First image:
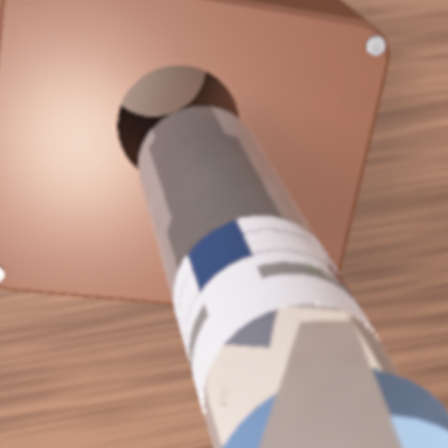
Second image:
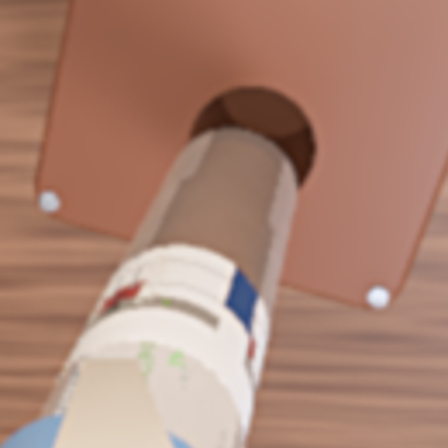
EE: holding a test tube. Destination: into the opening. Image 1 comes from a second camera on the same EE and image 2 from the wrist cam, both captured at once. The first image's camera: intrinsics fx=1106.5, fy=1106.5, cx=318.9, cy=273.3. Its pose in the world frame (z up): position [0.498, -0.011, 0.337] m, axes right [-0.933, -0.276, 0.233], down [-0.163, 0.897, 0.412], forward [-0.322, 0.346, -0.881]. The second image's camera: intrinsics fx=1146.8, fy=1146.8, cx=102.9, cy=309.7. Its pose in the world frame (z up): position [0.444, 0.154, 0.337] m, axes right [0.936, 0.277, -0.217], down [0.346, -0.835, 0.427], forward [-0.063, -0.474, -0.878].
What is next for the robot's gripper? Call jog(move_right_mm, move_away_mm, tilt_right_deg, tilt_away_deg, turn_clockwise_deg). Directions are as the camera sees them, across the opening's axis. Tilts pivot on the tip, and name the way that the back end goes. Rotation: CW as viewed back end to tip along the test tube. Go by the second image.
jog(1.1, -0.3, 0, 0, 0)

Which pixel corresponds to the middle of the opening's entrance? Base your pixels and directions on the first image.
[178, 125]

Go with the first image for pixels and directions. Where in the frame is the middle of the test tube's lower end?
[199, 164]

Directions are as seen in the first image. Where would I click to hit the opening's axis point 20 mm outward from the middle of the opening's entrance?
[188, 150]

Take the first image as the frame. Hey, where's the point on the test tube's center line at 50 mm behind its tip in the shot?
[236, 249]

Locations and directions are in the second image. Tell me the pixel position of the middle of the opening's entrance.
[251, 148]

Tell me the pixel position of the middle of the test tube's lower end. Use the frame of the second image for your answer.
[232, 189]

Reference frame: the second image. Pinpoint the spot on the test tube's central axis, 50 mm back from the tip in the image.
[199, 279]

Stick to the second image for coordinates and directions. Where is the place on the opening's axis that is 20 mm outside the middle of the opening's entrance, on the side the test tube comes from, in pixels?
[242, 174]

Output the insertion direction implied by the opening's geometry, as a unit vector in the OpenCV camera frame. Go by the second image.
[0.22, -0.43, 0.88]

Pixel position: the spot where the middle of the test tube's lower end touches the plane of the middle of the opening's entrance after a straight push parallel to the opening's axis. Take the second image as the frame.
[247, 147]

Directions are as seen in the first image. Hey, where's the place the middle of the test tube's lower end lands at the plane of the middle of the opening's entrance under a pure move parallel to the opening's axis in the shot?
[183, 125]
